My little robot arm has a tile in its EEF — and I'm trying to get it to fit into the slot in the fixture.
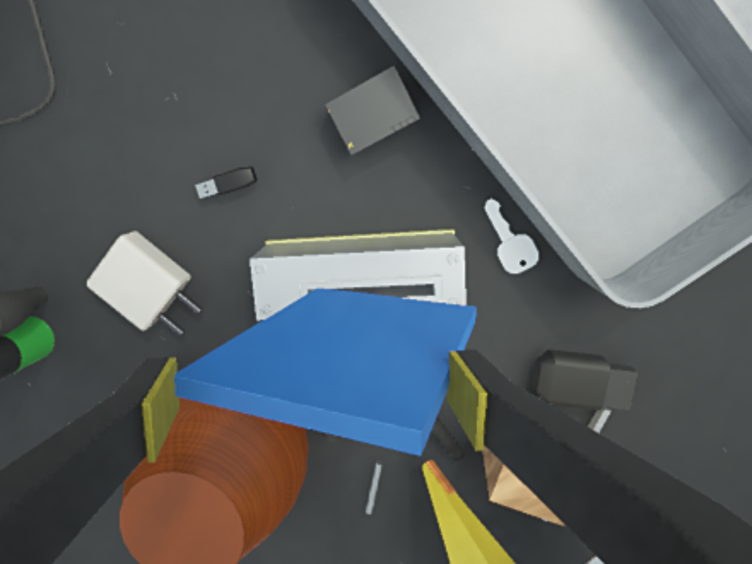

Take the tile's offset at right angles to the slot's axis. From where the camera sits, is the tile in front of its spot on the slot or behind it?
in front

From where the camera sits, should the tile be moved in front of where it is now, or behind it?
behind

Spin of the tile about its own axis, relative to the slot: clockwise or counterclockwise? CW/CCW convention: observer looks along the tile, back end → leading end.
Clockwise

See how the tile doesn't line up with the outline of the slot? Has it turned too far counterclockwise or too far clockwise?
clockwise

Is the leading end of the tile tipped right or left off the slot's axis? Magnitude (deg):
17° right

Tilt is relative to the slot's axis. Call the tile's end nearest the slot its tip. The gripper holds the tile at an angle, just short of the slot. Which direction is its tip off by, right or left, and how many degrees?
Right, 17 degrees

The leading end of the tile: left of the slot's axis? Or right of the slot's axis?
Right

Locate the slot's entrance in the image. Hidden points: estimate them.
[370, 292]

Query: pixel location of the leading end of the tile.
[391, 303]

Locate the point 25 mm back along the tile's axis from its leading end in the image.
[371, 323]

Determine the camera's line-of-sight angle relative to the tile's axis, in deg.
23

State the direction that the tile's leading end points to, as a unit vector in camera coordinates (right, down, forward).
[0.40, -0.17, 0.90]

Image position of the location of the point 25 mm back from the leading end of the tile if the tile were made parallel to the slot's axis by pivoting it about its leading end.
[392, 326]

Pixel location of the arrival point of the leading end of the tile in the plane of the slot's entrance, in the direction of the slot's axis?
[389, 268]
